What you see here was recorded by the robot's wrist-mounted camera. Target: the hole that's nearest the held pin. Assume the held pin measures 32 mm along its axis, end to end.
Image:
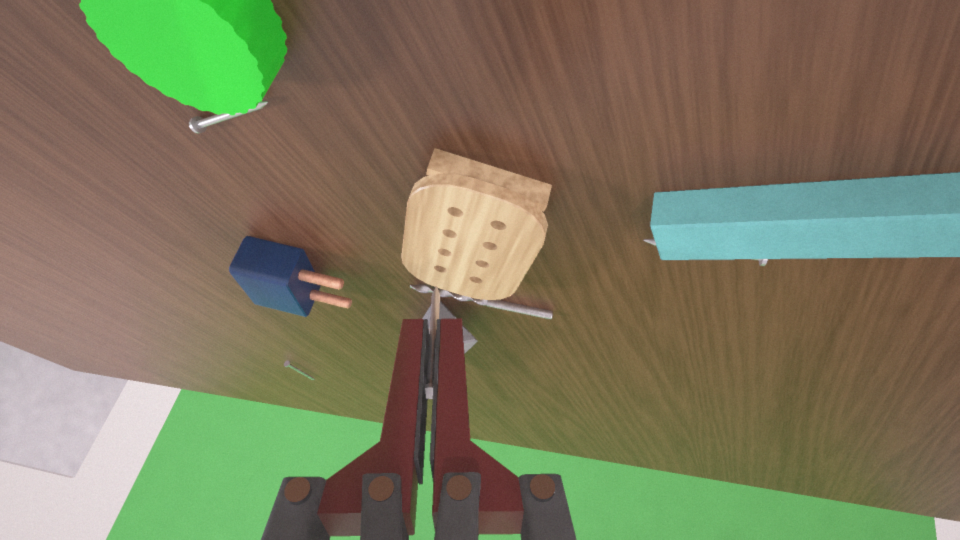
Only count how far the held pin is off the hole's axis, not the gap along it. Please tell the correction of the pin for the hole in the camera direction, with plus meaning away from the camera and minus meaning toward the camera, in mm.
-4.0 mm
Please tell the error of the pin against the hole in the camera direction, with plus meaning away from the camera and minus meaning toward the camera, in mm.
+4.0 mm
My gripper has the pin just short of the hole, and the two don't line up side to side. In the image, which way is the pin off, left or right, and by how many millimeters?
Right, 1.2 mm
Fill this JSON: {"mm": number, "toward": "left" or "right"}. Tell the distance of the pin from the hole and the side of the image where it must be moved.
{"mm": 1.2, "toward": "left"}
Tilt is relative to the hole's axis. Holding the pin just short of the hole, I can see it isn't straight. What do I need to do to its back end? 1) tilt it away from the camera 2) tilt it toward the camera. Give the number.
1
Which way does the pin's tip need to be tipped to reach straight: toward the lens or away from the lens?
Toward the lens, by 19°.
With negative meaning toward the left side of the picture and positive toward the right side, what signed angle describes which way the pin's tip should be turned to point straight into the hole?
+10°
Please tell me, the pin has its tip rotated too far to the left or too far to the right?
Too far to the left.
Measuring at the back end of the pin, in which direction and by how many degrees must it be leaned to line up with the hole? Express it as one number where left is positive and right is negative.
+10°
